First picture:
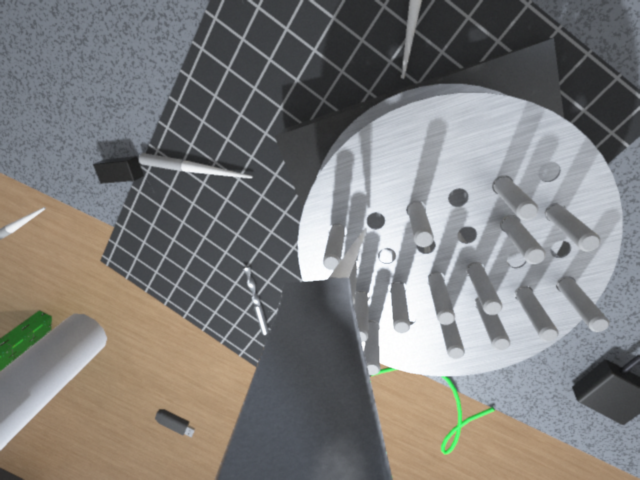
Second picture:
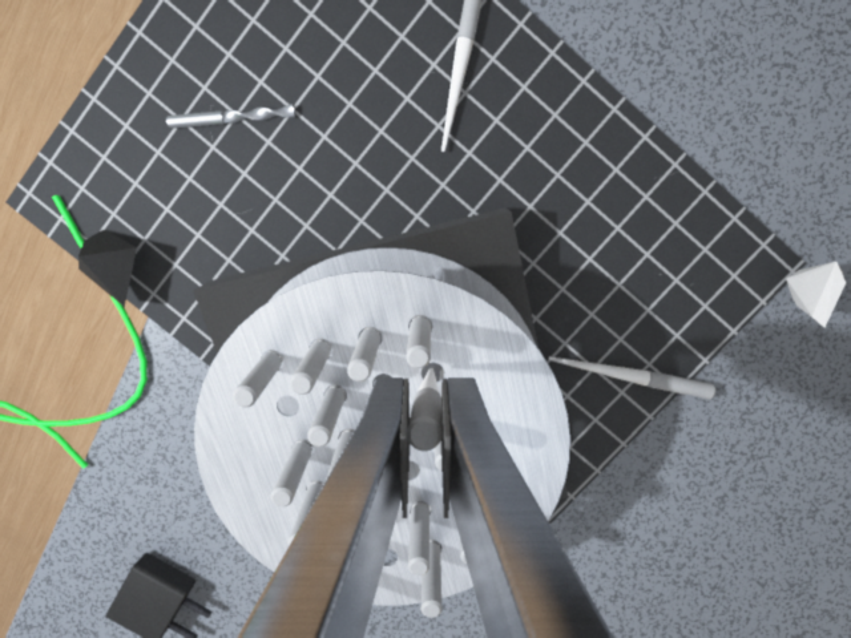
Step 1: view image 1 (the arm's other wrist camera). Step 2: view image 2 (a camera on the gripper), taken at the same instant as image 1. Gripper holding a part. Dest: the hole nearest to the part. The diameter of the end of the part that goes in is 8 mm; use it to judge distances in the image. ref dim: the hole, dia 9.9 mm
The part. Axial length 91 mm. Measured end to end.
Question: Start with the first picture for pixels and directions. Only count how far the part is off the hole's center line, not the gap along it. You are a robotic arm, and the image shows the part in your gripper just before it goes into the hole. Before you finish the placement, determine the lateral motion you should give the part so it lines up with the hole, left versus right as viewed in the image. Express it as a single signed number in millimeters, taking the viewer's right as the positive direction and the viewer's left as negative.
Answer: +4.9 mm
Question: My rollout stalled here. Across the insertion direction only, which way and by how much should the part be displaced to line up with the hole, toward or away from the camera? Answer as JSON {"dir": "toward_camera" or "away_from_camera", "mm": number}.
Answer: {"dir": "toward_camera", "mm": 0.9}
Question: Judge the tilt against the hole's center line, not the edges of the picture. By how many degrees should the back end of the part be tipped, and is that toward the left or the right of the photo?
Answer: 12.3°, toward the right.
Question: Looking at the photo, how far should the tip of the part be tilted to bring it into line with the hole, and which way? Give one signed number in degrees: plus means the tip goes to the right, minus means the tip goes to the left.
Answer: -12.3°
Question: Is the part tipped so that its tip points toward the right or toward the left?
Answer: Its tip points toward the right.
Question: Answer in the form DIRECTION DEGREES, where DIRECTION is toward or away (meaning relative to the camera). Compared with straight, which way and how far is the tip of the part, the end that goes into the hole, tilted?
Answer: toward 1.8
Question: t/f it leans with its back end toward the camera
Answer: false
